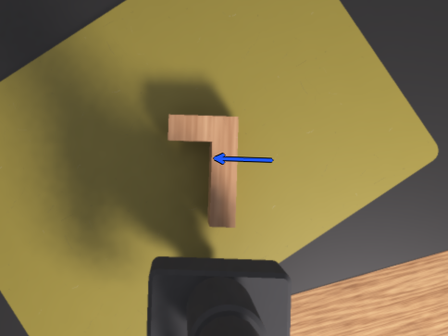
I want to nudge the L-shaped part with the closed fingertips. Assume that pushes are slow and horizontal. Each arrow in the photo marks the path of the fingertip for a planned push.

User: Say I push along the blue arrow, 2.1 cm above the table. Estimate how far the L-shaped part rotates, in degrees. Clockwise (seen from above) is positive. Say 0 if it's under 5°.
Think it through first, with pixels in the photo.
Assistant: The push goes from (271, 160) to (215, 158).
In the photo, it goes mostly left.
The center of mass is at (213, 158).
The push's line passes through the center of mass.
Pushing left, through the center of mass, slides it with almost no turn.
Answer: 0
